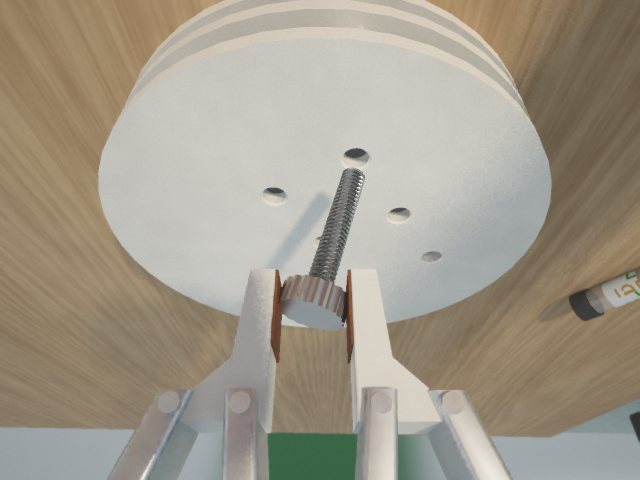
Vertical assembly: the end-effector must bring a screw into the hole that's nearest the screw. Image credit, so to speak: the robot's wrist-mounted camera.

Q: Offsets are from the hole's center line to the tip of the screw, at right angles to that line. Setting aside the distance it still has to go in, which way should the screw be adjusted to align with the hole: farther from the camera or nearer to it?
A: Farther
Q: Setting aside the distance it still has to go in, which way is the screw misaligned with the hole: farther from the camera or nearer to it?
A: Nearer
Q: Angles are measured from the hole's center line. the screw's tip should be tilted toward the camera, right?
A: no
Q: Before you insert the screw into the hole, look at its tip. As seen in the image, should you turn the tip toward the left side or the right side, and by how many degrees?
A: The left side, 15.2 degrees
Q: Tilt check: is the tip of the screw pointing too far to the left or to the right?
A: right
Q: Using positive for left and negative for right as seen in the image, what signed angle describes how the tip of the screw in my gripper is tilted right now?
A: -15.2°
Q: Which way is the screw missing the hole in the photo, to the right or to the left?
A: It's missing it to the left.
